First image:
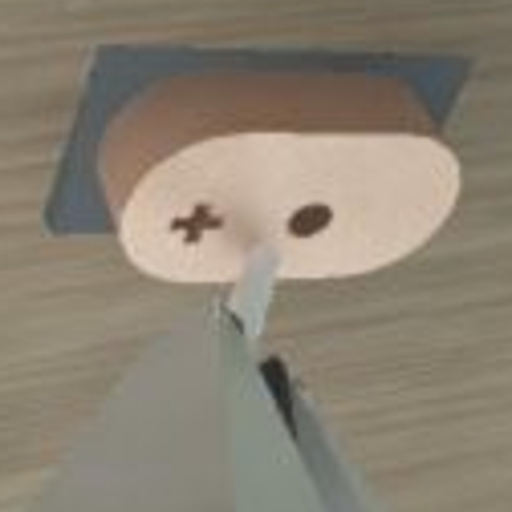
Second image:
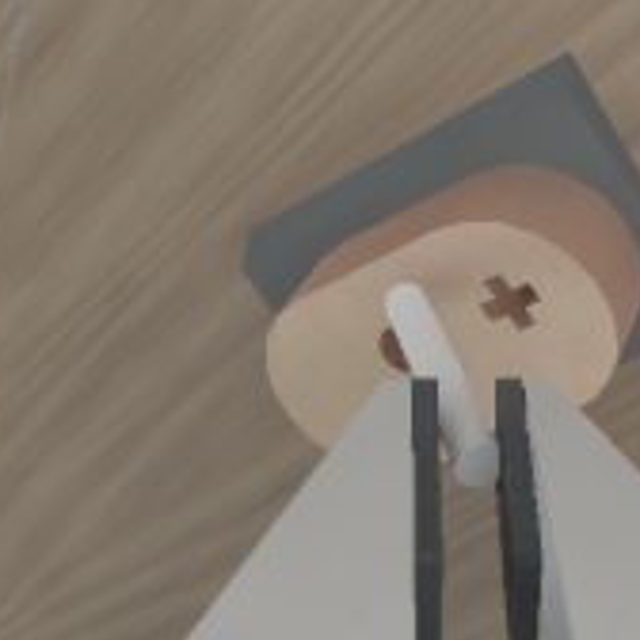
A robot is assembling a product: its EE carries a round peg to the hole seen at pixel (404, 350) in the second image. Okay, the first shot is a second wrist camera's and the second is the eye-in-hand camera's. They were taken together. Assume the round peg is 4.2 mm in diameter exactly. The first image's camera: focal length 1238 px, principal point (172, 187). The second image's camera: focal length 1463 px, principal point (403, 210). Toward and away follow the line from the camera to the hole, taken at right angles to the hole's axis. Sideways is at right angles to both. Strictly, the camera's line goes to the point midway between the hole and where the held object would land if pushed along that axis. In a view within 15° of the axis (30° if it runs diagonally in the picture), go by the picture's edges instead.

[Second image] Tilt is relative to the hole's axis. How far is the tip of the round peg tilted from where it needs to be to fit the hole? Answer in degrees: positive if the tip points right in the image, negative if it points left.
-24°
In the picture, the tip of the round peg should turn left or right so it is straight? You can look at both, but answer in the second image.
right
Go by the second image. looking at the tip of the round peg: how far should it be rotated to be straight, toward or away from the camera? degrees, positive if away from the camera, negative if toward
-25°
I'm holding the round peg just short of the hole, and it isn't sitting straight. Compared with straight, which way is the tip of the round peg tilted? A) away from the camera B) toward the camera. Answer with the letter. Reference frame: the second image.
A
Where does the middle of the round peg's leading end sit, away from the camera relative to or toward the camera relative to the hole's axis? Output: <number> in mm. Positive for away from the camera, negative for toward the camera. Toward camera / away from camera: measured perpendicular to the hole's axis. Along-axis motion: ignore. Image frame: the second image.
-6.8
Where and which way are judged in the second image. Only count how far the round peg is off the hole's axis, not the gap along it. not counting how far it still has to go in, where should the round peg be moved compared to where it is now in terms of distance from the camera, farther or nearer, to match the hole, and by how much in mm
farther, 6.8 mm
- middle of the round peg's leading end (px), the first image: (262, 260)
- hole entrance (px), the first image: (309, 220)
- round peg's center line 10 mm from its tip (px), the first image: (249, 300)
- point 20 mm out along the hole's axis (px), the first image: (372, 347)
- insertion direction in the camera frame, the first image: [-0.27, -0.68, 0.68]
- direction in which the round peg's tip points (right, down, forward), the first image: [0.22, -0.41, 0.89]
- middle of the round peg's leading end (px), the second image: (405, 302)
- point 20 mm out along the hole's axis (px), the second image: (328, 471)
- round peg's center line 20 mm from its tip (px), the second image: (450, 399)
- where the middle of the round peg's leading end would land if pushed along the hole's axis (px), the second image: (410, 295)
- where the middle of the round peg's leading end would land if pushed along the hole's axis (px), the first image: (259, 252)
